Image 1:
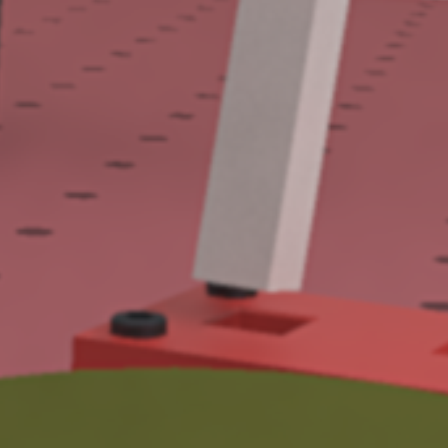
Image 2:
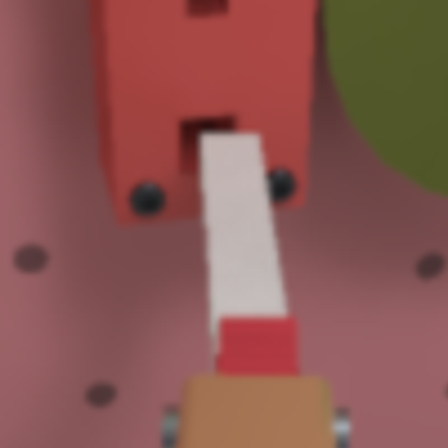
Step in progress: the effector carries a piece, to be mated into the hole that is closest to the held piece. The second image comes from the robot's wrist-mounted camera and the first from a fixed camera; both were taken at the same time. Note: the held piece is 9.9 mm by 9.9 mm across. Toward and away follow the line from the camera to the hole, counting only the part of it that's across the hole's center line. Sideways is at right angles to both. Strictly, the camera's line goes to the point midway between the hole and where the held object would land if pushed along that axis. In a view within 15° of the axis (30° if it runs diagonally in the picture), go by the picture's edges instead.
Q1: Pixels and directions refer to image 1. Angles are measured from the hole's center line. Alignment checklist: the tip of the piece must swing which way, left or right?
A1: right
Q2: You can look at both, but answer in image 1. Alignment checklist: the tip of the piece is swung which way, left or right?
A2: left
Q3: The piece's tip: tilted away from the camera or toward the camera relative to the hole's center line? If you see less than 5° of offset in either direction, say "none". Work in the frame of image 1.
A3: Toward
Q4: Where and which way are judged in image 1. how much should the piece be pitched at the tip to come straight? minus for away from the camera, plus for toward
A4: -8.5°
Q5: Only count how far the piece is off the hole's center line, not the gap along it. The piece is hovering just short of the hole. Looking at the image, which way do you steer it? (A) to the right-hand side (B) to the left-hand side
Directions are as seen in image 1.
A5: A
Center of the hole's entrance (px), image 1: (260, 320)
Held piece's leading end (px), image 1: (246, 284)
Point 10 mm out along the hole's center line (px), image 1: (265, 241)
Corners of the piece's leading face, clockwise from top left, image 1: (192, 278), (226, 277), (300, 290), (267, 291)
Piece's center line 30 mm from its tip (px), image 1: (287, 44)
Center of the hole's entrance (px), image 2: (208, 144)
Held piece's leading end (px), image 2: (229, 160)
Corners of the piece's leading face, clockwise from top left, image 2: (201, 135), (258, 133), (257, 184), (202, 186)
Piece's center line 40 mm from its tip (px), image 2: (242, 281)
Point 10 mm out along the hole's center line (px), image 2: (220, 171)
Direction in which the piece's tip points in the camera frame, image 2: [-0.07, -0.57, 0.82]
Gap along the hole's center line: 5.1 mm
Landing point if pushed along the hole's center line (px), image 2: (223, 147)
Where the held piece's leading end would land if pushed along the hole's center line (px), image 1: (244, 324)
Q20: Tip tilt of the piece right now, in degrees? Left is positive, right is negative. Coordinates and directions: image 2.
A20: -8.7°
